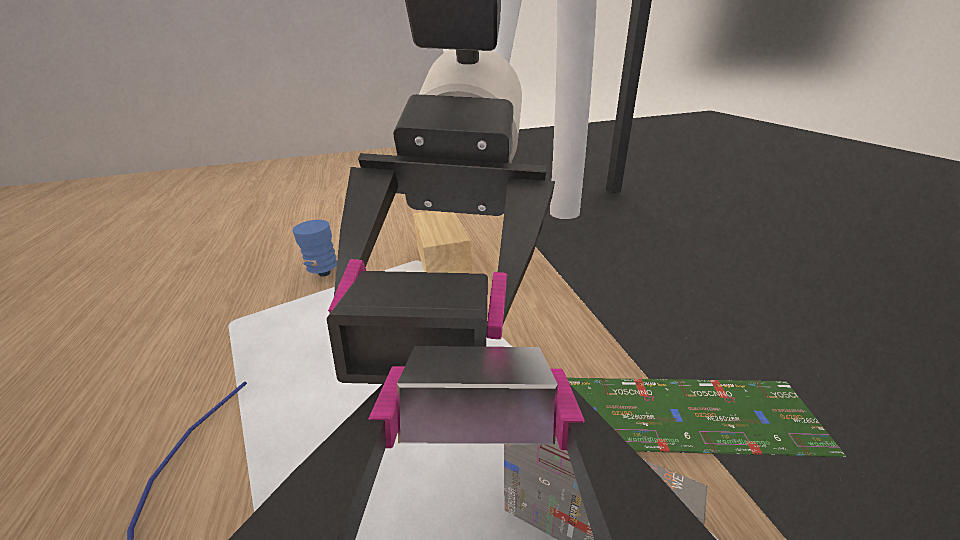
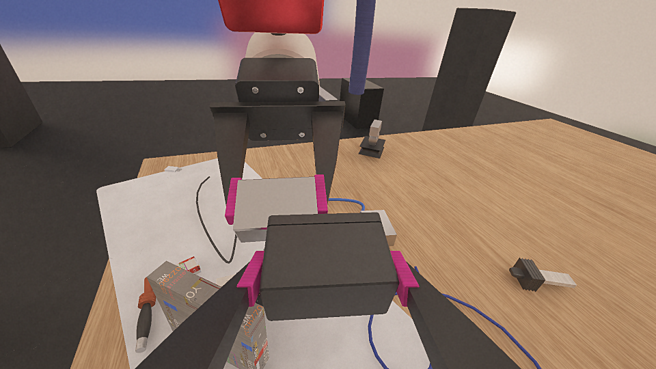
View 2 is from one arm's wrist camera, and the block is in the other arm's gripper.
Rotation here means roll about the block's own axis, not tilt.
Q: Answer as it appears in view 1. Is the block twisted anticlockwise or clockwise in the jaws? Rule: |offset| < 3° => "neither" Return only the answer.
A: neither
